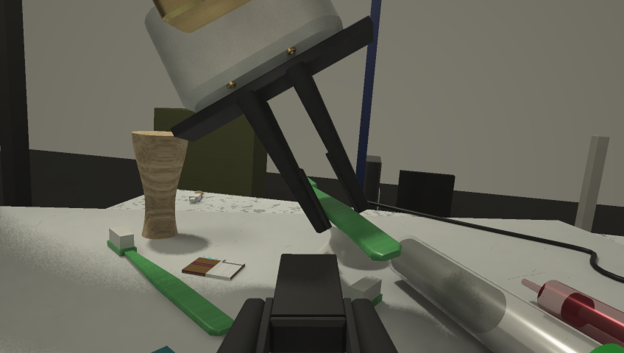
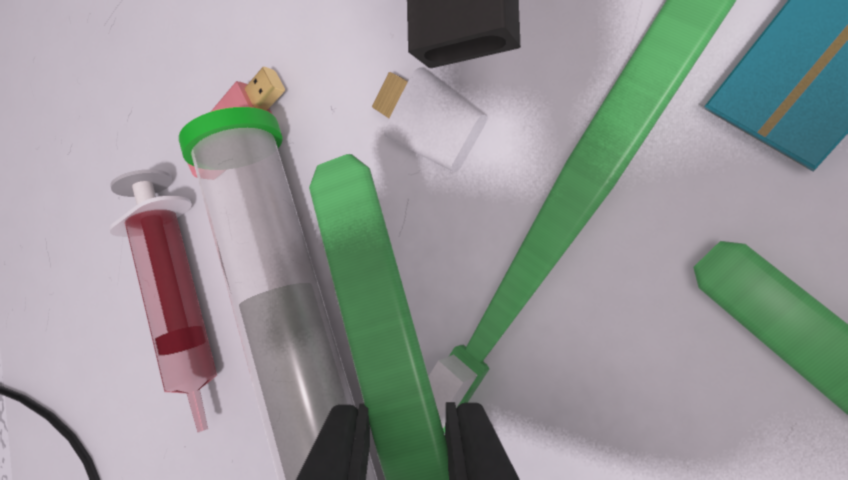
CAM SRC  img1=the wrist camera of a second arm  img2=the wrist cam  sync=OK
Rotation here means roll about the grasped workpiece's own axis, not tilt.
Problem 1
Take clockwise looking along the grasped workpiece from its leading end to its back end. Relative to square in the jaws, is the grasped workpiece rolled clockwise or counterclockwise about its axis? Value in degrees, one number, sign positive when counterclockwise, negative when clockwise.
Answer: -17
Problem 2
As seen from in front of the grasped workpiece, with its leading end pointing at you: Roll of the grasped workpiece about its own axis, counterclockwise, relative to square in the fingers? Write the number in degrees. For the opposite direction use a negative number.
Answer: -17
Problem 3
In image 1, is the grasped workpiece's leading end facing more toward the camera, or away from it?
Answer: toward
